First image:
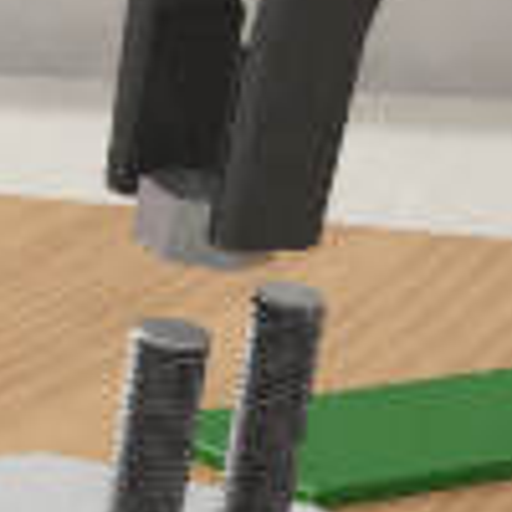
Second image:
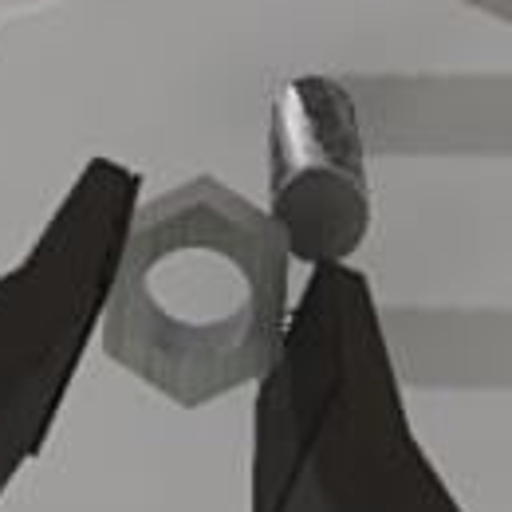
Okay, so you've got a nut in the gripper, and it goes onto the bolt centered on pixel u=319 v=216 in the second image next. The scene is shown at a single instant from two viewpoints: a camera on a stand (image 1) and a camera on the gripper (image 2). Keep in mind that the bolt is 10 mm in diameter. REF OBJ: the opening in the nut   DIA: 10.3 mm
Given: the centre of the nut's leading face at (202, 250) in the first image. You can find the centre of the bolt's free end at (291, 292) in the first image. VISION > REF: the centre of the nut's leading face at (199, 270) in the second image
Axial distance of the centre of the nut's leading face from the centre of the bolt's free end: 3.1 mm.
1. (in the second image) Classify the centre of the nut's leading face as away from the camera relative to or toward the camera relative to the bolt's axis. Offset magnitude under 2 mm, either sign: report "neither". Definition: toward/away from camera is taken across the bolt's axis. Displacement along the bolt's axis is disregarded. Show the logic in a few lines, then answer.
The second image: leading end at (199, 270), bolt at (319, 216)
The first image: leading end at (202, 250), bolt at (291, 292)
Let g be the gap along the axis, d the offset away from the second image's camera, and s the offset to the right in the second image
s ≈ -11.1 mm
In the second image it looks 4.2 mm out along the axis: 0.31 g + 0.94 d + 0.11 s = 4.2
In the first image it looks 3.3 mm out along the axis: 0.96 g - 0.25 d - 0.13 s = 3.3
Solving: g = 3.2 mm, d = 4.7 mm
So: away
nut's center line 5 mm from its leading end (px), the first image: (209, 213)
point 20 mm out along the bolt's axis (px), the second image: (325, 296)
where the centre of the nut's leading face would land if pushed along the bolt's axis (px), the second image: (201, 258)
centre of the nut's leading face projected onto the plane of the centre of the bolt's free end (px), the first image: (198, 273)
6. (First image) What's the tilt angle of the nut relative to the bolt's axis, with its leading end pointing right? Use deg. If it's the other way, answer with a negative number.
0
